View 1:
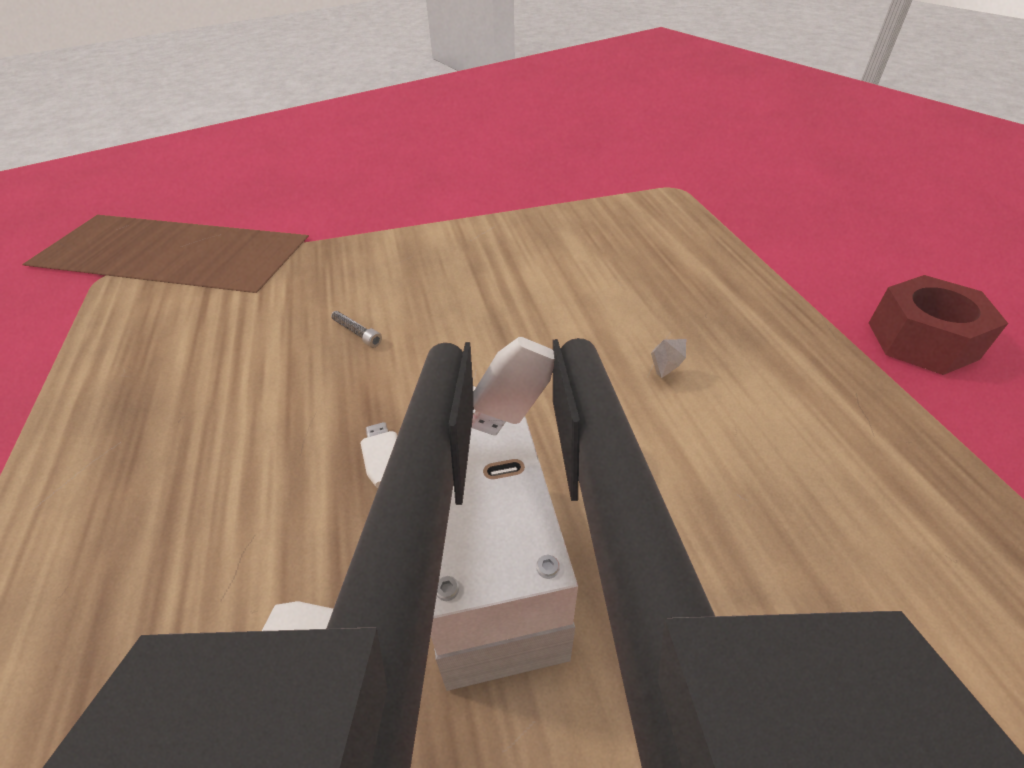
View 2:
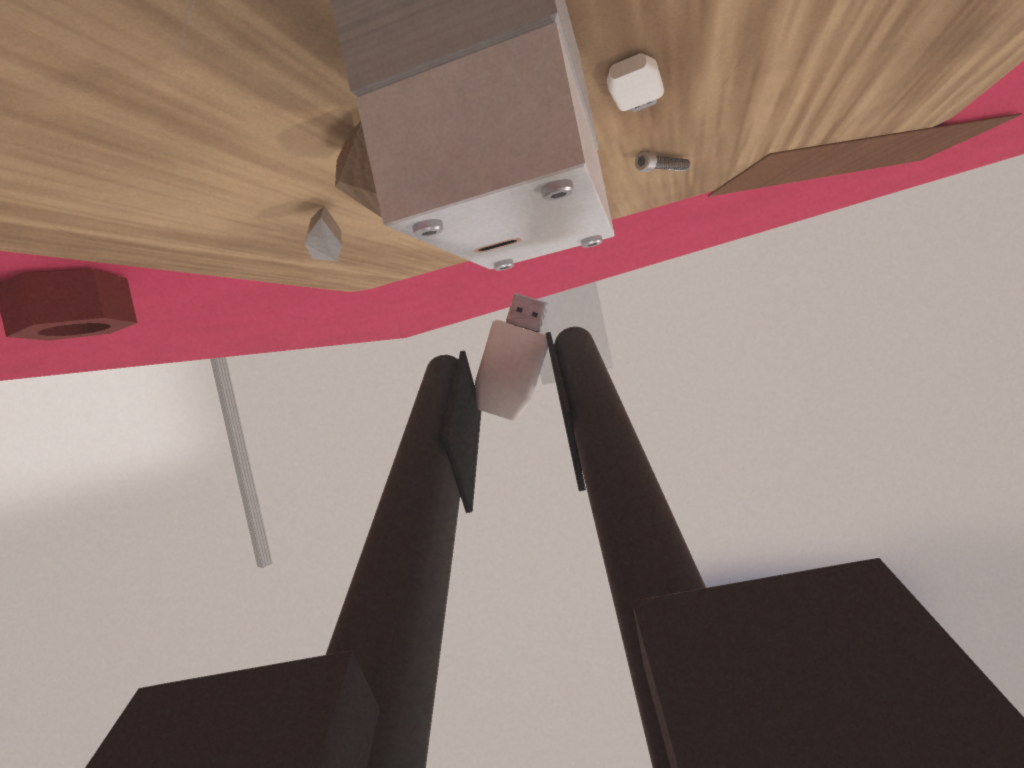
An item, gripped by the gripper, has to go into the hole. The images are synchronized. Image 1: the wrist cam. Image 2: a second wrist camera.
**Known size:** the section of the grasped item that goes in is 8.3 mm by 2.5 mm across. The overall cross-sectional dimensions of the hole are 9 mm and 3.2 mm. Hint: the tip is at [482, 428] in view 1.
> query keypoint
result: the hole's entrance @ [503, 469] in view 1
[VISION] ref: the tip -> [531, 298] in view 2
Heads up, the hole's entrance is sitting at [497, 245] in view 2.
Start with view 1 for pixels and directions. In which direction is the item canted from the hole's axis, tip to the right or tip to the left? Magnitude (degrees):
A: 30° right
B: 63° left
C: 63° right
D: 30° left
D
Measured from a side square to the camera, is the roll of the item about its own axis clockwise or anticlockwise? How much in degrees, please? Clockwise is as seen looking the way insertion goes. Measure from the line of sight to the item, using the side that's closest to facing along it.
anticlockwise, 23°
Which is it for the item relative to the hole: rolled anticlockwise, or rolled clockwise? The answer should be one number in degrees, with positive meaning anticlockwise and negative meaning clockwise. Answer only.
-11
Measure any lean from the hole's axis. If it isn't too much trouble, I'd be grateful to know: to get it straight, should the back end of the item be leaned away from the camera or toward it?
Toward
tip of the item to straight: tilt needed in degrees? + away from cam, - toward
+4°
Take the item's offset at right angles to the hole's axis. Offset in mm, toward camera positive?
-4 mm
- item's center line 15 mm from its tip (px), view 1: [509, 388]
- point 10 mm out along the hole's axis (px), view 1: [502, 445]
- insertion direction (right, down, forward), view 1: [0.02, 0.71, 0.71]
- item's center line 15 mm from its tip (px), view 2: [512, 360]
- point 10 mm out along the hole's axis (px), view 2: [506, 289]
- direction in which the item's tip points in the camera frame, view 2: [0.29, -0.95, -0.15]
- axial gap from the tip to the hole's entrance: 13 mm
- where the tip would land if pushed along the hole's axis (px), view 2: [520, 243]
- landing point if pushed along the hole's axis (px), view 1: [485, 459]
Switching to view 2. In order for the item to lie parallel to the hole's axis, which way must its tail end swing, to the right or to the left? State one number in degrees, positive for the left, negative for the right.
-29
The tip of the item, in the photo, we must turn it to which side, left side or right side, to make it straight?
left
